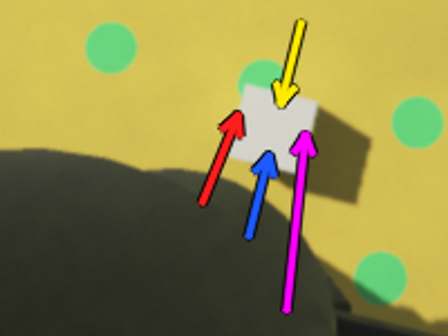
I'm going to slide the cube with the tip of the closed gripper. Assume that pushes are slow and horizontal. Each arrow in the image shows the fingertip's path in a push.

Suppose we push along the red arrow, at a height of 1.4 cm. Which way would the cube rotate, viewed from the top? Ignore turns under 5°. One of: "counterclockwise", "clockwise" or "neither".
clockwise
